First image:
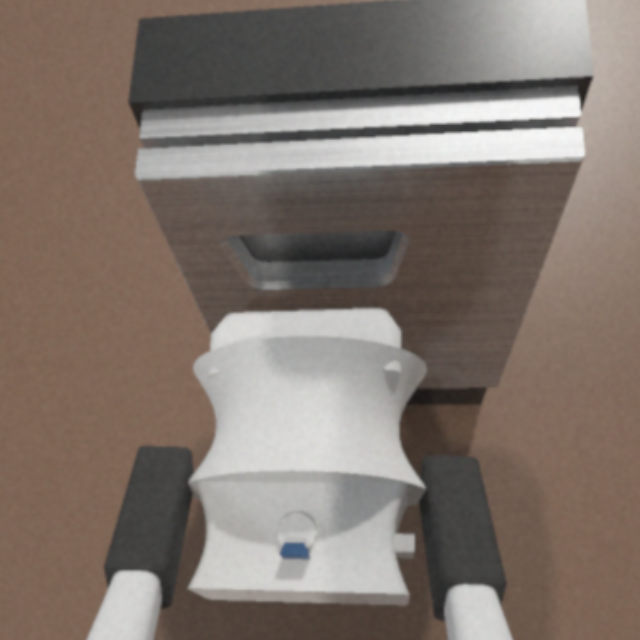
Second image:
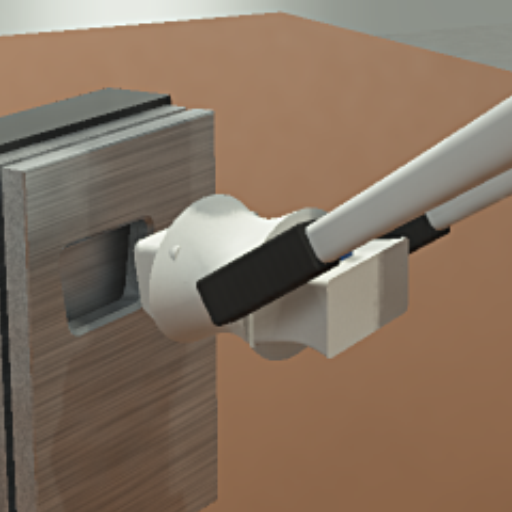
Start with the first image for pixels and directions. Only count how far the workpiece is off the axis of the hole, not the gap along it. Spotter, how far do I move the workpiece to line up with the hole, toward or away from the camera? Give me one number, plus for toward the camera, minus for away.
-4.8 mm
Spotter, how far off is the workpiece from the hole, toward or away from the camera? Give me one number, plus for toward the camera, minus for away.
+4.8 mm
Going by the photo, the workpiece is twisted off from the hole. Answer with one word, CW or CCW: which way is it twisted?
CCW
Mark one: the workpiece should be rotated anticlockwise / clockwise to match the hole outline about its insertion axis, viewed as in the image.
clockwise
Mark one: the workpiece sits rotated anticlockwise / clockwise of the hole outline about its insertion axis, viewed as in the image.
anticlockwise
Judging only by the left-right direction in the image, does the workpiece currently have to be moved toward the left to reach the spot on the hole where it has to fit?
No
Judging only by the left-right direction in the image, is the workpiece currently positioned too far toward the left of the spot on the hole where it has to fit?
Yes
